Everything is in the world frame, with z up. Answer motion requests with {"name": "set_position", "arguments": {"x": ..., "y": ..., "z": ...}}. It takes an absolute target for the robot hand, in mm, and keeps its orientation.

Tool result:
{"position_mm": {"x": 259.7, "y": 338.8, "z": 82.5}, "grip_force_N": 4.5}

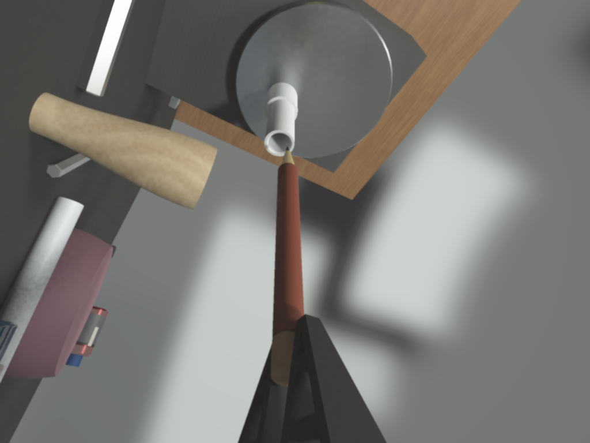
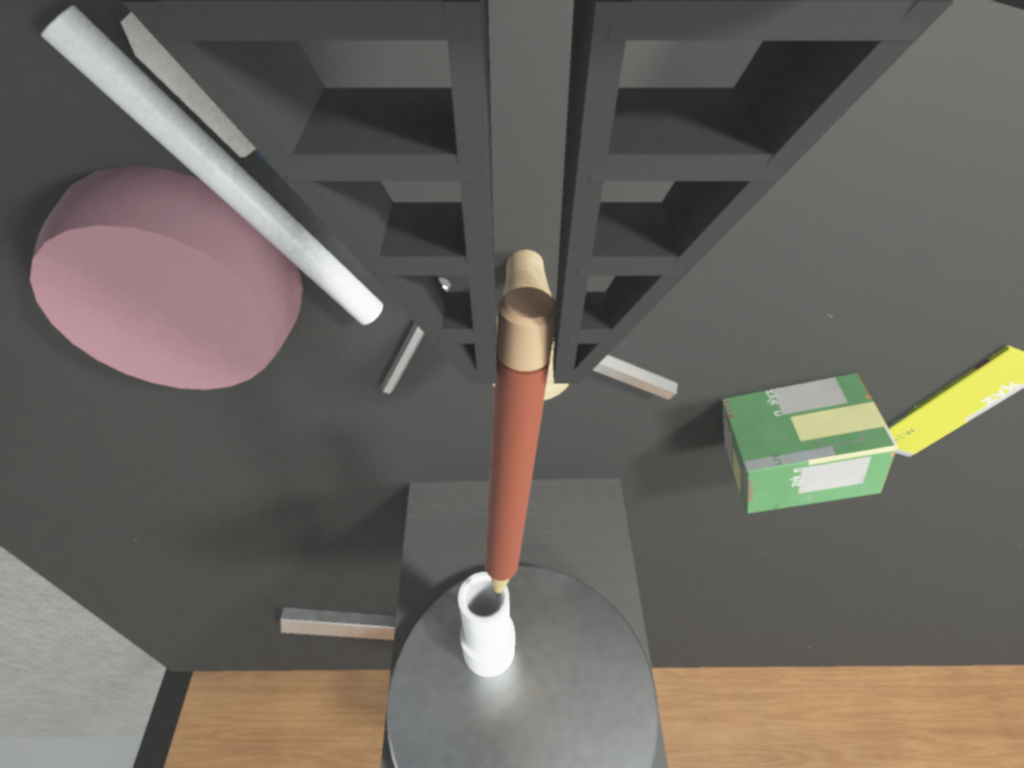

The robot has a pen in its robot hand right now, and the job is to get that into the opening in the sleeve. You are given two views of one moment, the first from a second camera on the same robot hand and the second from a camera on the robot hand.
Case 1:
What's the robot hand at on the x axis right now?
259.7 mm
